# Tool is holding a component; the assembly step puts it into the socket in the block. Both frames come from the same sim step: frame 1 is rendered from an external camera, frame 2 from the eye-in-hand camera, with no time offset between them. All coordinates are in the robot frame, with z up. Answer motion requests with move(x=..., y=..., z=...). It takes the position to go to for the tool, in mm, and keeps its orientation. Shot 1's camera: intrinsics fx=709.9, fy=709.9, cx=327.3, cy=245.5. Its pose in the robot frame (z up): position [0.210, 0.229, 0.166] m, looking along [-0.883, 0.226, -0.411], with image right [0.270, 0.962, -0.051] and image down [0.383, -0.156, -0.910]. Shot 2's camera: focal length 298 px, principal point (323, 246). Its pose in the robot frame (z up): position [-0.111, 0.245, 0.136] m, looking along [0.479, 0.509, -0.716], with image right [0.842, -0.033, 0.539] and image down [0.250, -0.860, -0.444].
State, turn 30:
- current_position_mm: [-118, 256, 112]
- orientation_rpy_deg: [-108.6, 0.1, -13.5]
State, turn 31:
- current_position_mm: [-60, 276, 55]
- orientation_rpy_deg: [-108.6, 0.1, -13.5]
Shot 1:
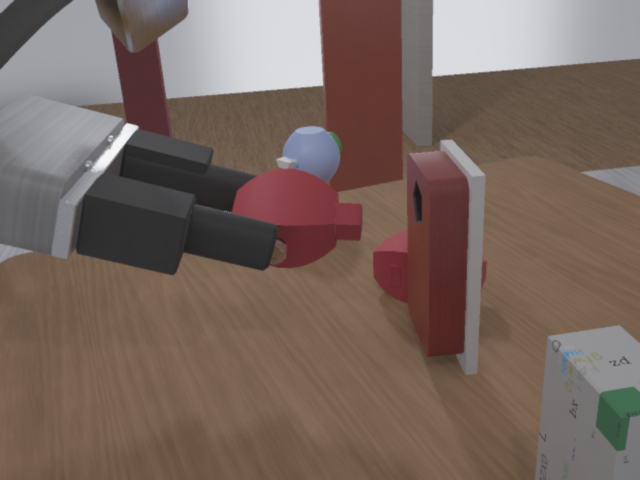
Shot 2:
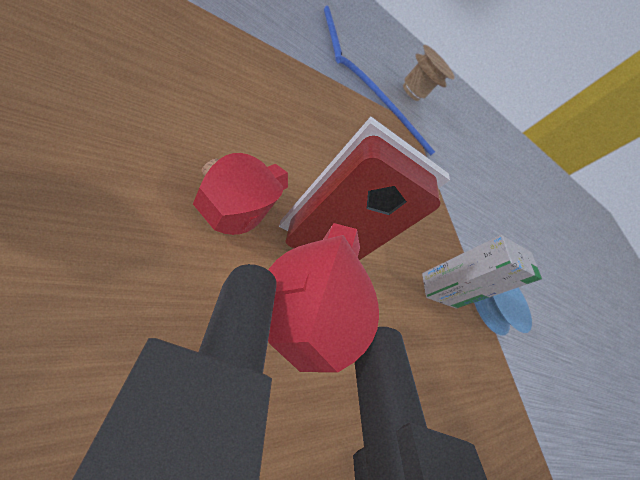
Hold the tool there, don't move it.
move(x=-60, y=276, z=55)

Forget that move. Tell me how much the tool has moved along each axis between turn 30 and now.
[58, 20, -57]
